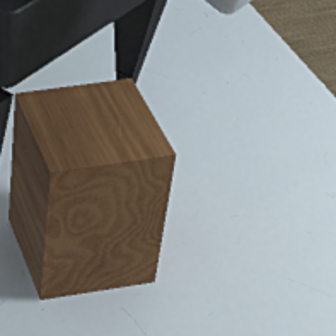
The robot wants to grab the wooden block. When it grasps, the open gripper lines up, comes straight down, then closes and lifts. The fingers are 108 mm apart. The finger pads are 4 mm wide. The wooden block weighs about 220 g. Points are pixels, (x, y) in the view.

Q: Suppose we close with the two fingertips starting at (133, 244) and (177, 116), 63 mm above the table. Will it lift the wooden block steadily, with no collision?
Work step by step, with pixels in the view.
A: Way in: clear.
The fingers overlap it by 25 mm from their tips.
They meet a corner or a slope.
That's too steep for friction to hold.
Answer: No.
